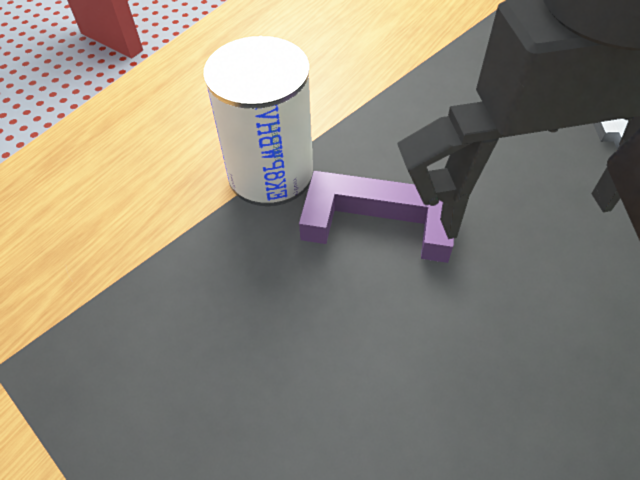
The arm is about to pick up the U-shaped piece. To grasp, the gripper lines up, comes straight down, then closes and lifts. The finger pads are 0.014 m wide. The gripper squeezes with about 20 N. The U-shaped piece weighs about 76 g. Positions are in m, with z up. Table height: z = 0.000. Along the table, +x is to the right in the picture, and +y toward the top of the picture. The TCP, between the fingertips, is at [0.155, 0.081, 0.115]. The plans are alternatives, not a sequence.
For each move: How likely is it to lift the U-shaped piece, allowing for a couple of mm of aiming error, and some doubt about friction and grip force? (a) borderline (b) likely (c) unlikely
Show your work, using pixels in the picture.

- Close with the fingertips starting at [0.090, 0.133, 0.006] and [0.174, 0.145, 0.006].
Open fingertips: [386, 249] and [492, 236]
Their height above the table: 0.006 m
Way in: clear.
The fingers overlap it by 0.016 m from their tips.
Width at the pads: 0.026 m
Once gripped, the pads press on it head-on.
Weight: about 76 g
Center of mass: [380, 208], 0.053 m horizontally from the middle of where it's gripped
The pads can hold that.
Answer: b

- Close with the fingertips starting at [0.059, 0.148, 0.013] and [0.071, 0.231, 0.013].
Open fingertips: [345, 230] and [356, 152]
Their height above the table: 0.013 m
Way in: clear.
The fingers overlap it by 0.009 m from their tips.
Width at the pads: 0.022 m
Once gripped, the pads press on it about 5° from head-on.
Weight: about 76 g
Center of mass: [380, 208], 0.027 m horizontally from the middle of where it's gripped
The pads can hold that.
Answer: b
